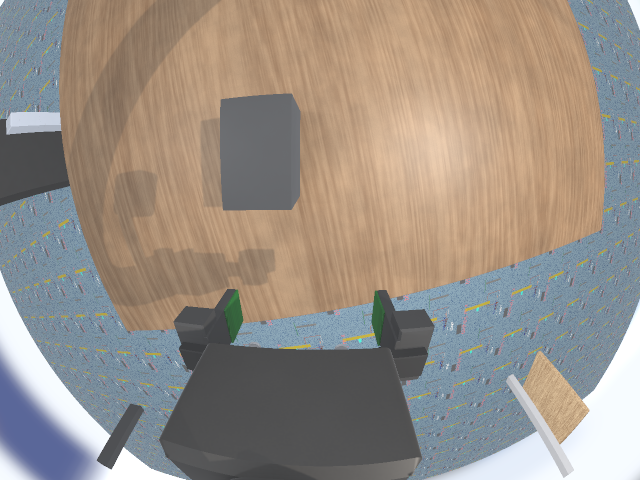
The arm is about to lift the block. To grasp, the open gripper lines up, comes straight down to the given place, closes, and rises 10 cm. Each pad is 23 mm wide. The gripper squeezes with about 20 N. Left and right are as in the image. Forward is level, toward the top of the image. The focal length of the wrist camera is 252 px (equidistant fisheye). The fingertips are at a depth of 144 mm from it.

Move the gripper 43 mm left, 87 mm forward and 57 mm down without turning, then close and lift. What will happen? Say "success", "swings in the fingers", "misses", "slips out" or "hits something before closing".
misses

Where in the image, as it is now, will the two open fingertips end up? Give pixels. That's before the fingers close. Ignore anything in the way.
[201, 160] and [304, 153]

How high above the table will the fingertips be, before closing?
83 mm

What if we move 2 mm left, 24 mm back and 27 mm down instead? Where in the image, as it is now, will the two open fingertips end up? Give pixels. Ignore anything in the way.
[252, 312] and [360, 313]

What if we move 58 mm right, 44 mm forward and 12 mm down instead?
[337, 229] and [462, 230]

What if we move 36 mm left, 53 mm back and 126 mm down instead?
[248, 283] and [317, 284]

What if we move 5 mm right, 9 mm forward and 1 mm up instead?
[245, 294] and [382, 294]
